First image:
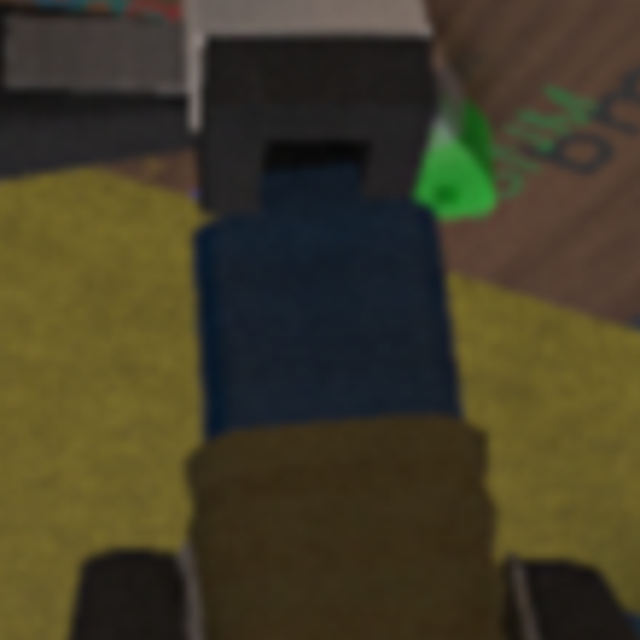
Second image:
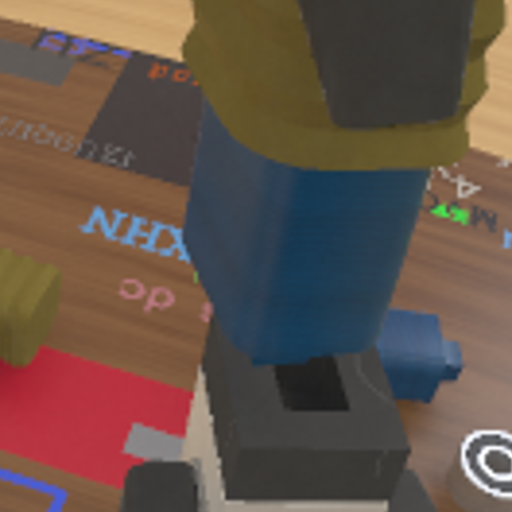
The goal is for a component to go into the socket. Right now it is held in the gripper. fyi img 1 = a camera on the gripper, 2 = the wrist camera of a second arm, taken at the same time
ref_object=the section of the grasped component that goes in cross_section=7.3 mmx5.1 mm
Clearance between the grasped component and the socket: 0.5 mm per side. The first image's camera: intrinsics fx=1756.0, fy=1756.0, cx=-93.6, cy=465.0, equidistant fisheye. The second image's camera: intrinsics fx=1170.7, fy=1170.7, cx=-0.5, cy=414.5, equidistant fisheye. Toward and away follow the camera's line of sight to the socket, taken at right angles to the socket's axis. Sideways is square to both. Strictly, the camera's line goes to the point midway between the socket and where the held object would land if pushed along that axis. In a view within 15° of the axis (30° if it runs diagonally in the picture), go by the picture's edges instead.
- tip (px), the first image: [310, 187]
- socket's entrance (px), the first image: [315, 162]
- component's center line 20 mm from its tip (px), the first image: [334, 436]
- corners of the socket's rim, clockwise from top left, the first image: [265, 140], [373, 139], [363, 184], [259, 185]
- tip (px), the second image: [265, 336]
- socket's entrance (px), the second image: [308, 377]
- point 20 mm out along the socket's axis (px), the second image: [361, 189]
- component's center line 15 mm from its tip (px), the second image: [301, 185]
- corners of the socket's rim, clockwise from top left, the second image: [267, 344], [331, 346], [351, 411], [283, 409]
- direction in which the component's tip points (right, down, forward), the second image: [-0.04, 0.70, 0.71]
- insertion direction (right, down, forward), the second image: [-0.04, 0.70, 0.71]
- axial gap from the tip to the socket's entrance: 5.9 mm
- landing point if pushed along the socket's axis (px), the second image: [251, 387]
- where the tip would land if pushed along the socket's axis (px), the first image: [302, 121]
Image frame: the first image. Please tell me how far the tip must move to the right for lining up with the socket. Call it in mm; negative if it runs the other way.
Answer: 0.6
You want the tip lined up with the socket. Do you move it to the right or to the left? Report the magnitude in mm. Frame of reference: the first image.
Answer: 0.6 mm right
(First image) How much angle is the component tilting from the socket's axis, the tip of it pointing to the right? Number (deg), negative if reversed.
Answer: 0
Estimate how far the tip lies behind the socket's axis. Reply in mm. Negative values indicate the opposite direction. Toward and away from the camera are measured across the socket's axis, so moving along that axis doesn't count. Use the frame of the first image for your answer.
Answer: -5.6
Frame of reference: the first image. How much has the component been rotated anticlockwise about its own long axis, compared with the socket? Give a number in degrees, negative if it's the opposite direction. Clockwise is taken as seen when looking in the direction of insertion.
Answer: 9
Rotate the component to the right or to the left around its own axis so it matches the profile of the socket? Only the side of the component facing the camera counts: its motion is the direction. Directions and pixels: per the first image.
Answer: right
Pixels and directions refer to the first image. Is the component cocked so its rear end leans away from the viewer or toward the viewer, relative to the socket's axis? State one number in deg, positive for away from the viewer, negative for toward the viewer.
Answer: 0
